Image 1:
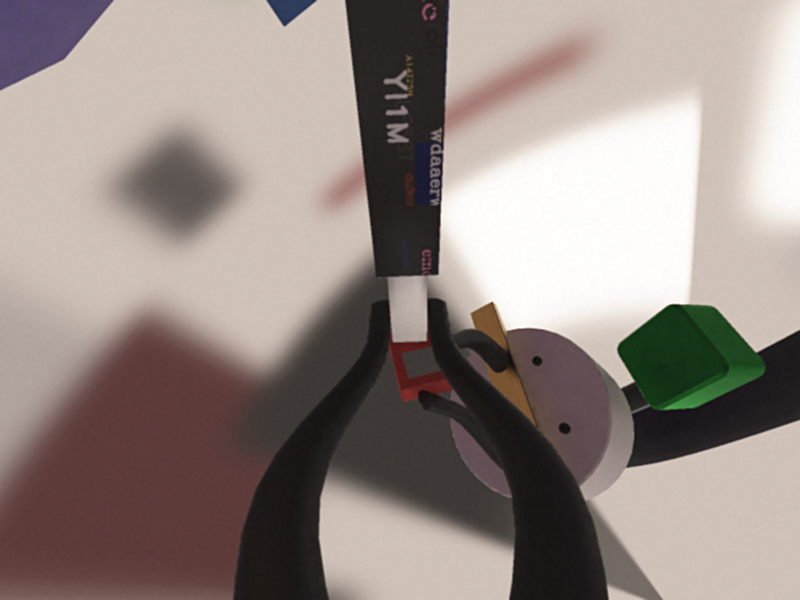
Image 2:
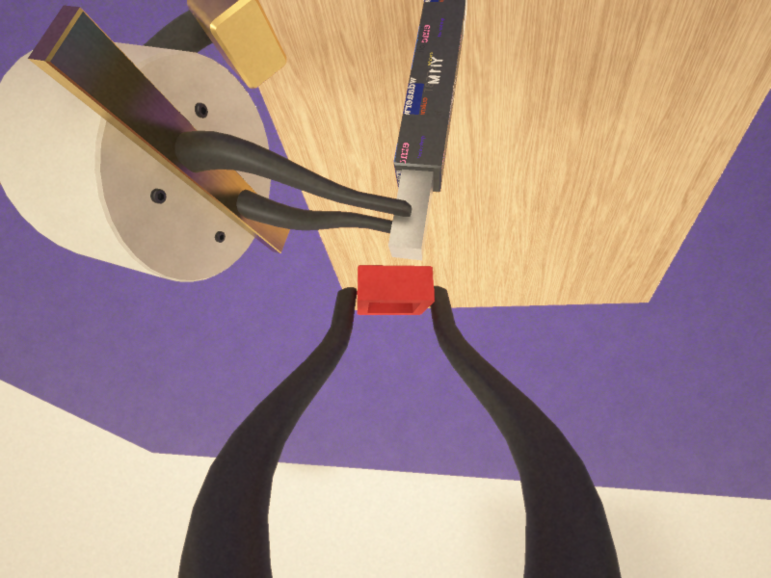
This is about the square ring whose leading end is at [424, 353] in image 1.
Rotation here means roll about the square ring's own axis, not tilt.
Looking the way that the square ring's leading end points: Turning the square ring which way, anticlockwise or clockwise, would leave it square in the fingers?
Anticlockwise
